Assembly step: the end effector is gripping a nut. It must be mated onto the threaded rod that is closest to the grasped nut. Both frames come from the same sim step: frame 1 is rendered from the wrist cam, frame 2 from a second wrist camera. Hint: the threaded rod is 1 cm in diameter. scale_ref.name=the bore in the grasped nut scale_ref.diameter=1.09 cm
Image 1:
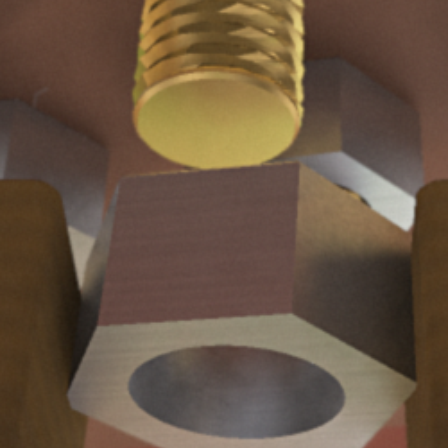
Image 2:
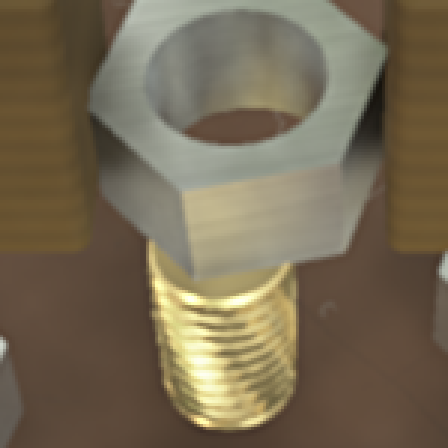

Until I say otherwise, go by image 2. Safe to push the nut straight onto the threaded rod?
No. Swing the nut's rear end 2.1° right, pivoting on its leading end. Move the nut 2 mm left. Then push it straight on.

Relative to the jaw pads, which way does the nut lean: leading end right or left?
right
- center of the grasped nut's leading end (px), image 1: [248, 246]
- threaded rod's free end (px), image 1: [216, 126]
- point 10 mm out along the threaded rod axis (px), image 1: [207, 281]
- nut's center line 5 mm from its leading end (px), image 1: [241, 331]
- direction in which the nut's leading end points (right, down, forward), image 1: [0.04, -0.77, 0.64]
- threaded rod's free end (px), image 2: [220, 245]
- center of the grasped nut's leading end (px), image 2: [247, 171]
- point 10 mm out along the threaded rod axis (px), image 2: [212, 144]
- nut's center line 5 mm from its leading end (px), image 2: [240, 117]
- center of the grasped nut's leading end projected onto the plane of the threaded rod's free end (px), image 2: [251, 249]
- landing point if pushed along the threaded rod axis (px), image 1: [253, 128]
